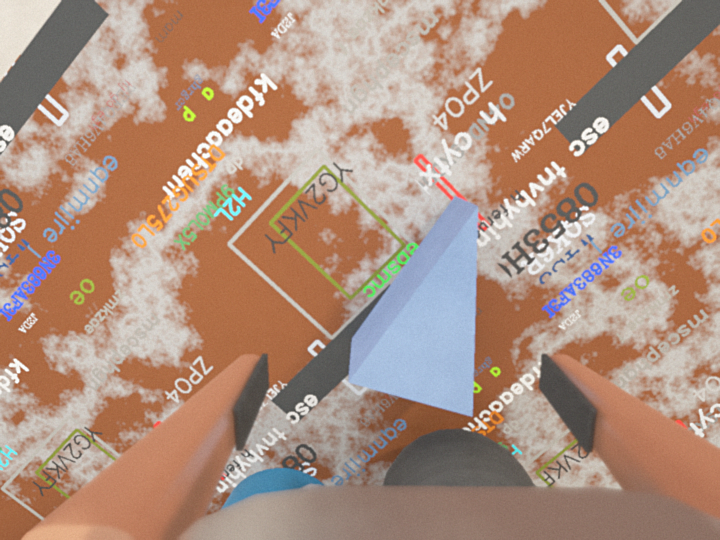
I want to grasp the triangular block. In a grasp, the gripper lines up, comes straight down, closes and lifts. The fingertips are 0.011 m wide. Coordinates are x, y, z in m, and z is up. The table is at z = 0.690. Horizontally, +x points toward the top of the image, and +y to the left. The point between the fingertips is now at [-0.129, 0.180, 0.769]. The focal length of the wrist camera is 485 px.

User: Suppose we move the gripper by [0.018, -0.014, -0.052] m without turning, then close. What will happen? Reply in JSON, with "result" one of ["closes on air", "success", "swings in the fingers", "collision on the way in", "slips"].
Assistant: {"result": "success"}
